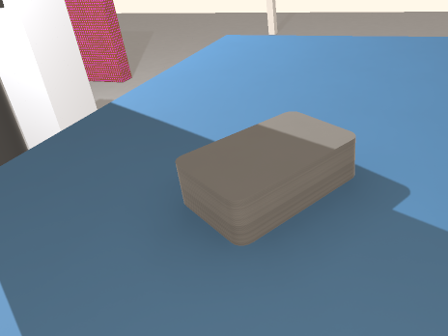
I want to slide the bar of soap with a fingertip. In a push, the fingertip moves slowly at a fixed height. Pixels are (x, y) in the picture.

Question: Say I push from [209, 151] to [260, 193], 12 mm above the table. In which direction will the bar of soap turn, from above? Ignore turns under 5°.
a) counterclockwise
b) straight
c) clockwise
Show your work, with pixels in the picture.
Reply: In the picture, it goes mostly right.
The center of mass is at [270, 167].
The push's line passes below the center of mass.
Pushing right, below the center of mass, turns it counterclockwise.
Answer: a
